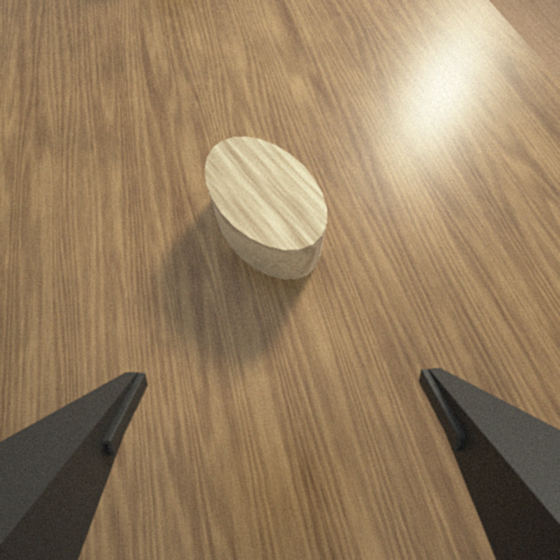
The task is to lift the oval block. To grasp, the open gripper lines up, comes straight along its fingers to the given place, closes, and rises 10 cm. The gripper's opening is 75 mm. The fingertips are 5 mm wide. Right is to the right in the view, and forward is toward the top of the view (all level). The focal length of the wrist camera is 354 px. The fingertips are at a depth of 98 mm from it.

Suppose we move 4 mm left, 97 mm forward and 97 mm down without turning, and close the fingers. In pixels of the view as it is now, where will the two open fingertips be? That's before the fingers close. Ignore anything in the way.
(217, 248) and (335, 247)

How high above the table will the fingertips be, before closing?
25 mm

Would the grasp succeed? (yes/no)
no

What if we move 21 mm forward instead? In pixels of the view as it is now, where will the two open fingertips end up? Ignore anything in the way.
(158, 305) and (407, 301)

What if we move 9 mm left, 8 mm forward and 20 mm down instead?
(146, 364) and (368, 362)

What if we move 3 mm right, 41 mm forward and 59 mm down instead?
(211, 311) and (368, 308)

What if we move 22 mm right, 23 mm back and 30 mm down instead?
(236, 465) and (467, 462)

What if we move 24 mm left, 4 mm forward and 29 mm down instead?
(111, 381) and (322, 378)
